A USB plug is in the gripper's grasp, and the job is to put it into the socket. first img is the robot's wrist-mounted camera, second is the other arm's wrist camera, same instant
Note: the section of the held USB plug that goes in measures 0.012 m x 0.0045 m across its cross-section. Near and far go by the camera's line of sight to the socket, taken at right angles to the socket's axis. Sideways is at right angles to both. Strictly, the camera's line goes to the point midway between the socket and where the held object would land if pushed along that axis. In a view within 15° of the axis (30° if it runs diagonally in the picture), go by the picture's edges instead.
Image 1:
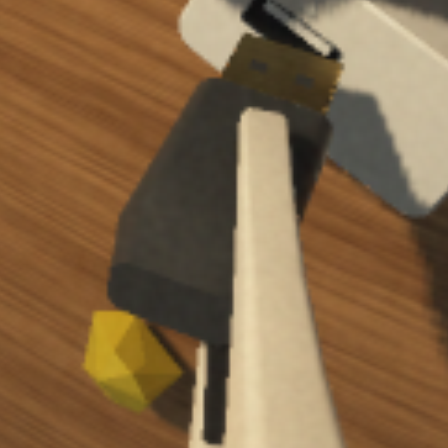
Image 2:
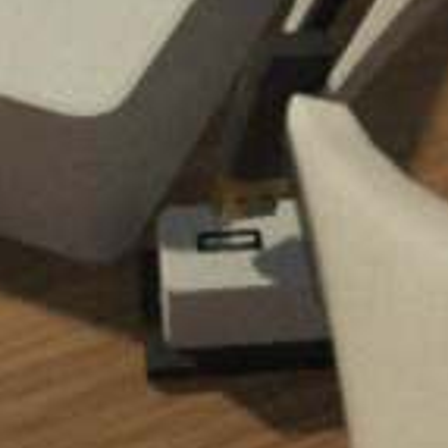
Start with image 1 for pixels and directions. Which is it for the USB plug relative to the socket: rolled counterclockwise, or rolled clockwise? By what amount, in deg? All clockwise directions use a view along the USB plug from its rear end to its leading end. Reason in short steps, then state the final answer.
Across its leading end, its midline runs from [240, 45] to [340, 78]
Matched to the socket, that would run from [245, 35] to [335, 88]
So it's rolled about 15° counterclockwise
So: counterclockwise, 15 degrees

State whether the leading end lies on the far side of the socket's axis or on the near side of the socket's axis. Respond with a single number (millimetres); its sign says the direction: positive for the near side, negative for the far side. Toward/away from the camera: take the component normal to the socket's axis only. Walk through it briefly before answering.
Image 1: leading end at [290, 62], socket at [290, 35]
Image 2: leading end at [242, 211], socket at [229, 241]
Let g be the gap along the axis, d the offset away from image 1's camera, and s the offset downward in image 1
s ≈ 2.2 mm
In image 1 it looks 2.2 mm out along the axis: 0.59 g + 0.8 d - 0.01 s = 2.2
In image 2 it looks 5.6 mm out along the axis: 0.66 g - 0.75 d - 0.02 s = 5.6
Solving: g = 6.4 mm, d = -1.9 mm
So: 1.9

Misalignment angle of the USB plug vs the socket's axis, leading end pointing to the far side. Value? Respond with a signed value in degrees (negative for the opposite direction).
3

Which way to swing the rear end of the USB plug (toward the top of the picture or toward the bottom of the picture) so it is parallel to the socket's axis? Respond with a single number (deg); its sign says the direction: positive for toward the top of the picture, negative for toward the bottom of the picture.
11
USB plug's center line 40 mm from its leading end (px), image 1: [172, 304]
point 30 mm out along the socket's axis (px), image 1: [159, 158]
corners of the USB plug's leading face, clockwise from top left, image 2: [209, 206], [266, 199], [275, 216], [218, 224]
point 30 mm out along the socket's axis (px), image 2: [234, 126]
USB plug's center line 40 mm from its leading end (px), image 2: [300, 43]
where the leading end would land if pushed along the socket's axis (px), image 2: [241, 234]
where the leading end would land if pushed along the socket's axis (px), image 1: [313, 39]
